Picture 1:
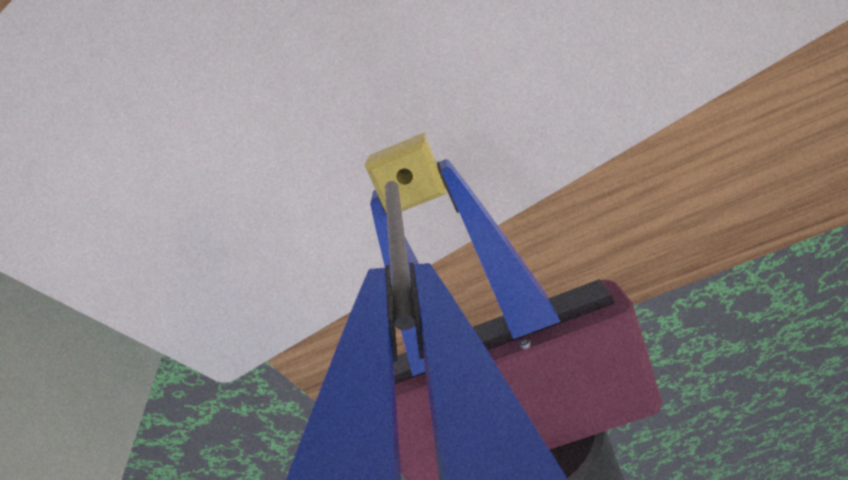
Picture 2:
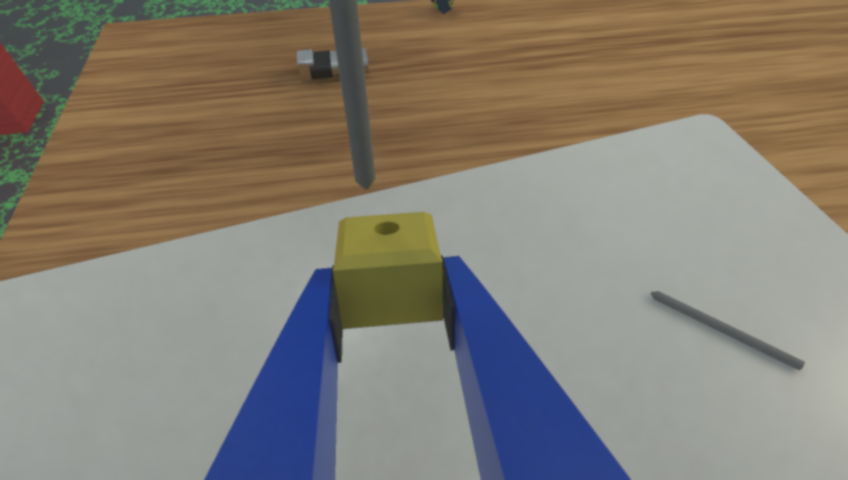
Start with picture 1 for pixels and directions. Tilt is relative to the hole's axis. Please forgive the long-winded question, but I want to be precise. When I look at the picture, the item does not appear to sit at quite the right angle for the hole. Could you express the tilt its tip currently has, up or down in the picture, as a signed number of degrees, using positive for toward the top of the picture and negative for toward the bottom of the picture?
+13°
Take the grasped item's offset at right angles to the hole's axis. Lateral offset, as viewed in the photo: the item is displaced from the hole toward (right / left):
Left
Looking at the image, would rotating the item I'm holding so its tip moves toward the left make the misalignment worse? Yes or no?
Yes
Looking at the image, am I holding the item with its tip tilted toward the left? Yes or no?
Yes
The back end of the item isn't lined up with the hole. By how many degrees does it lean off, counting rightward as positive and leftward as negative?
+5°
